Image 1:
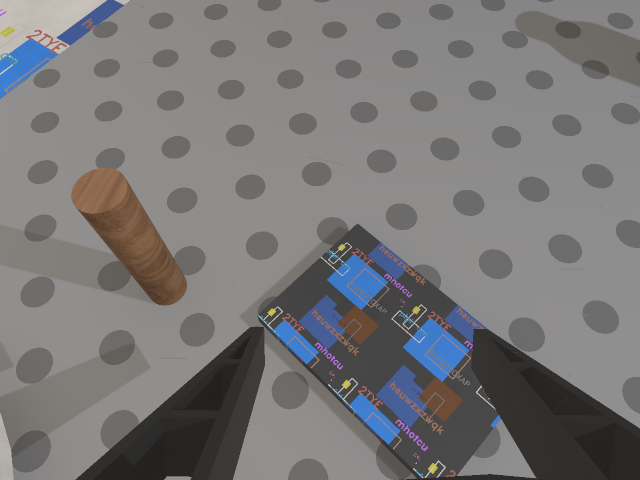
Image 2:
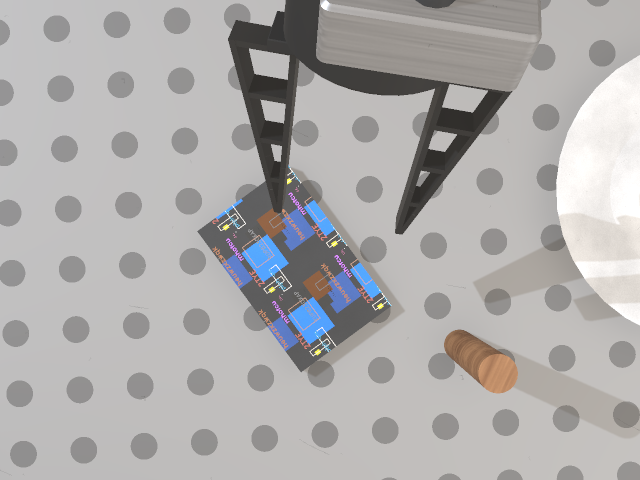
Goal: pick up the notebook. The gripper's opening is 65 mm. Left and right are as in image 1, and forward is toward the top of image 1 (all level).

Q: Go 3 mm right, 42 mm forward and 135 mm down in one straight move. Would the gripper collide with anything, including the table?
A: Yes
